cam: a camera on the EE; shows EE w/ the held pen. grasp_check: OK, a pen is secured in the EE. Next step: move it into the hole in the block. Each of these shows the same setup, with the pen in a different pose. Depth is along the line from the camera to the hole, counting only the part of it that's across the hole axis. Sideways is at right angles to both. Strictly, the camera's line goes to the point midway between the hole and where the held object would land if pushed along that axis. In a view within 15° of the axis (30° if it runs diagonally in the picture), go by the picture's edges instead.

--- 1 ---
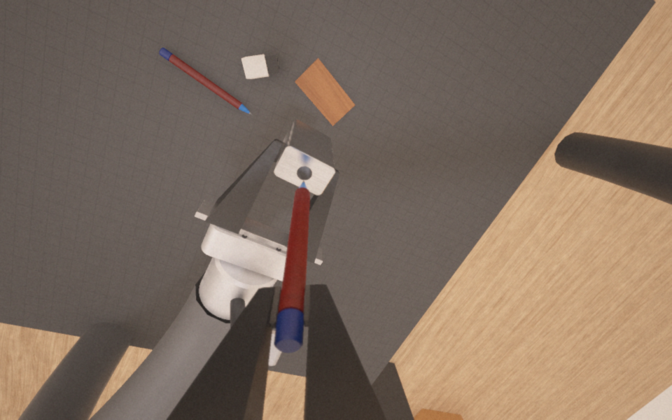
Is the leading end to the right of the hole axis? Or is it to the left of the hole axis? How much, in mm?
0.0 mm

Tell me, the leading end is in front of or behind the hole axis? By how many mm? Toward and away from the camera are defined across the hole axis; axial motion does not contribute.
0.0 mm

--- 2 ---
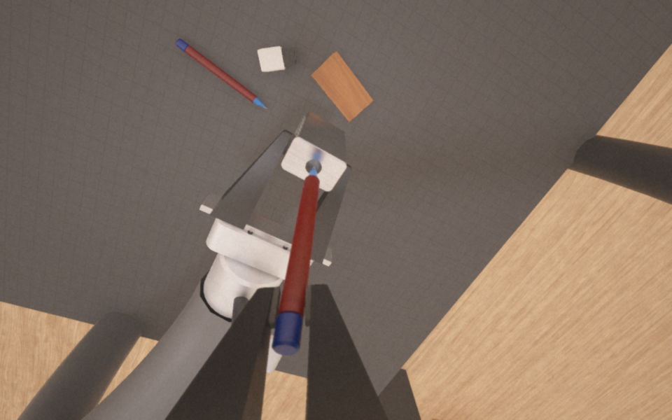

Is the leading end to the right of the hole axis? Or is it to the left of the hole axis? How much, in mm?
right, 0.5 mm

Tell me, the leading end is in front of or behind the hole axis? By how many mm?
in front, 1.6 mm

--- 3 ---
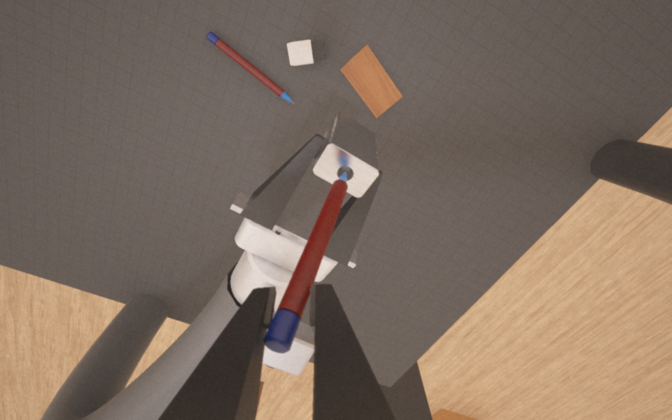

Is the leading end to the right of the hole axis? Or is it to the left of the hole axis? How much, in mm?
right, 0.3 mm

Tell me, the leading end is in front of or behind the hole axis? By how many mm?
in front, 1.5 mm

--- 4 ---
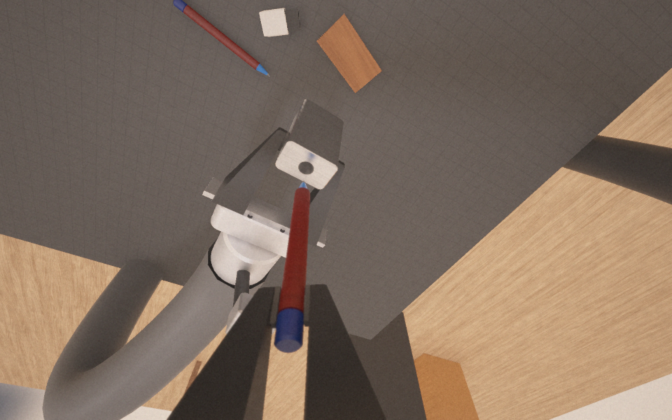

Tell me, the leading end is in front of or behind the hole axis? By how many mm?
behind, 4.2 mm

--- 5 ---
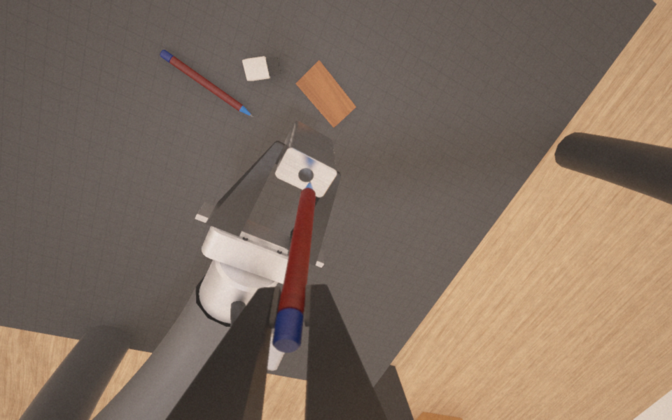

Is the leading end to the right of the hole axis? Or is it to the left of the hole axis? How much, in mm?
right, 3.4 mm

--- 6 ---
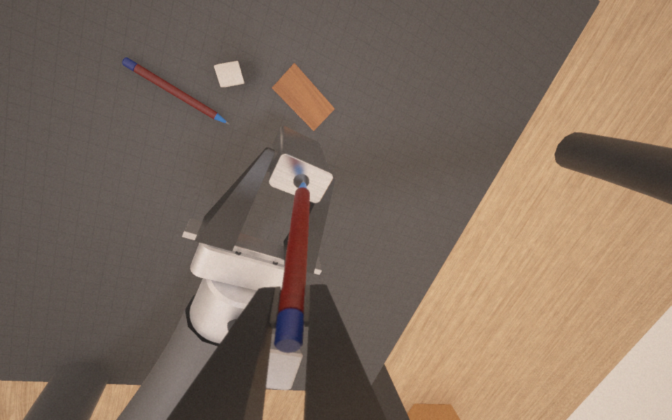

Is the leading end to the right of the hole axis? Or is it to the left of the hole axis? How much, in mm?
right, 1.7 mm

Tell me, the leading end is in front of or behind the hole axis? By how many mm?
in front, 0.5 mm

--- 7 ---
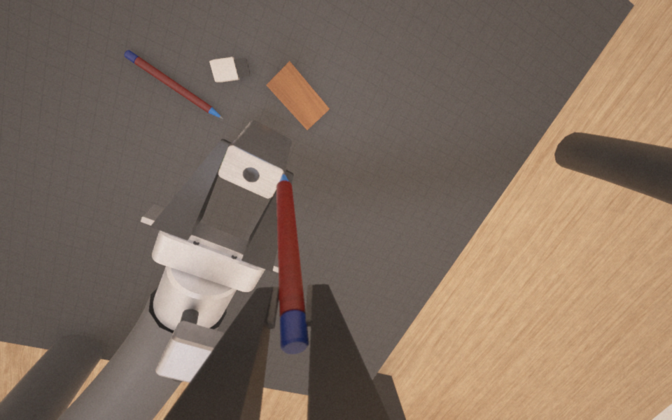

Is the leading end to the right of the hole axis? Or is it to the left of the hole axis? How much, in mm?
right, 20.3 mm

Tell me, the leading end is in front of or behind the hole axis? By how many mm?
in front, 12.6 mm

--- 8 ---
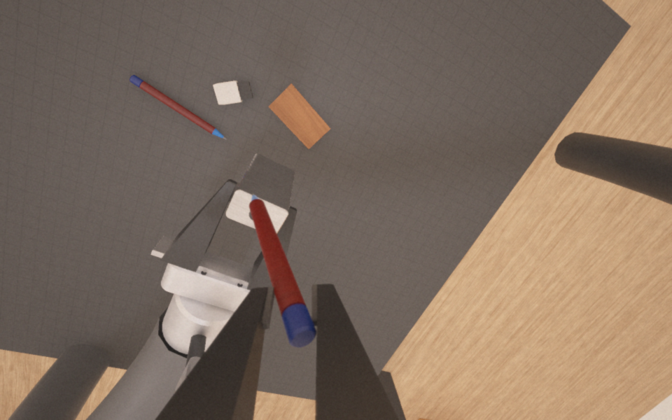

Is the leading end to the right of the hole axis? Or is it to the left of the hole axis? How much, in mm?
left, 7.8 mm

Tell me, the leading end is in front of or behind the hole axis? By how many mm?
in front, 17.1 mm
